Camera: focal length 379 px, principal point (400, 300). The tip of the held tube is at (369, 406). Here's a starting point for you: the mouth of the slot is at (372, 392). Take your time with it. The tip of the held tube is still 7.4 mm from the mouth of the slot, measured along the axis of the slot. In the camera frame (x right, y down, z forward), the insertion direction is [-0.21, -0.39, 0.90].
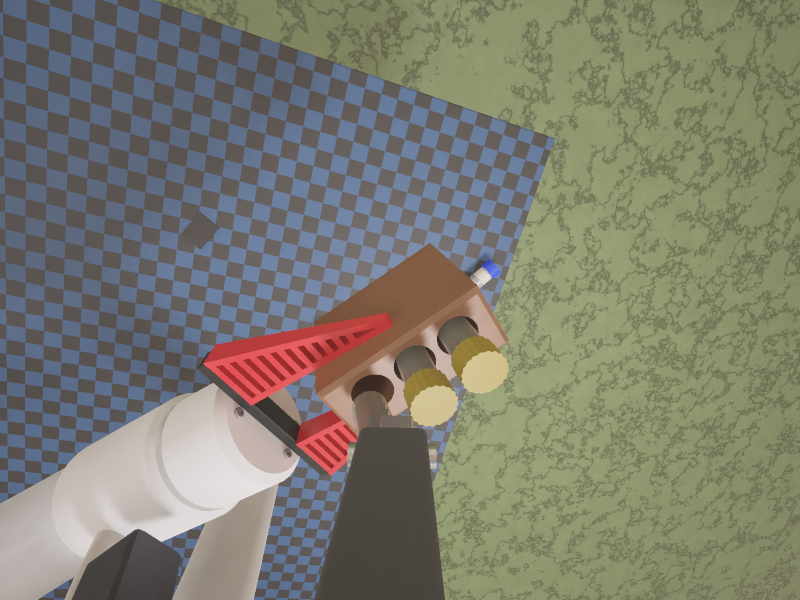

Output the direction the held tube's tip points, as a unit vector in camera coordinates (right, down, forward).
[-0.22, -0.21, 0.95]
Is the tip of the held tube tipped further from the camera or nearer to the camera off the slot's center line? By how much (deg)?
Further, 11°
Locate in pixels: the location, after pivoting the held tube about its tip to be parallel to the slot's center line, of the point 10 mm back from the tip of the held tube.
(373, 423)
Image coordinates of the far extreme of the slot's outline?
(376, 409)
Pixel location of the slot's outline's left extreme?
(351, 398)
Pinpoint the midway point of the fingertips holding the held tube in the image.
(396, 462)
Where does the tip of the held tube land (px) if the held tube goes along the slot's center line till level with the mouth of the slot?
(366, 394)
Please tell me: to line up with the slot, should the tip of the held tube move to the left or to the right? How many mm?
Right, 2.7 mm
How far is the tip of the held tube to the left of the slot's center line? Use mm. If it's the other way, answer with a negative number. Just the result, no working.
2.7
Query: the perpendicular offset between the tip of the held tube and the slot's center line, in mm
2.7 mm
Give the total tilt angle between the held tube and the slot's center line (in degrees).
11°
